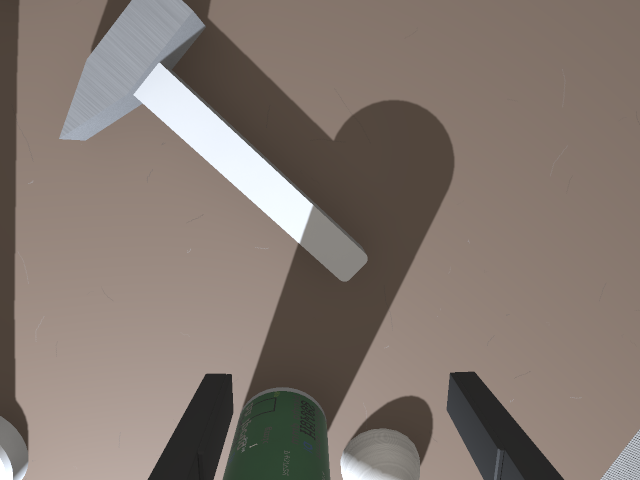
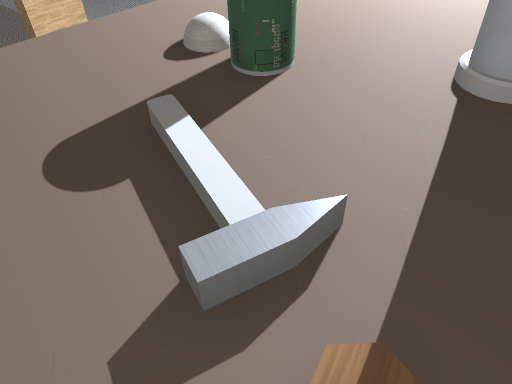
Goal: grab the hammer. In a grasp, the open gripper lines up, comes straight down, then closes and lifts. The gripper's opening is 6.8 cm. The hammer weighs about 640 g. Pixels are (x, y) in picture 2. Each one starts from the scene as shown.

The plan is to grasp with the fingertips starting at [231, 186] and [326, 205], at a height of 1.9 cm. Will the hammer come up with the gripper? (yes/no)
no

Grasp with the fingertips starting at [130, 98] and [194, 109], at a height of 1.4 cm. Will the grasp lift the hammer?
No.

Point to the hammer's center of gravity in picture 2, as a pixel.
[251, 237]
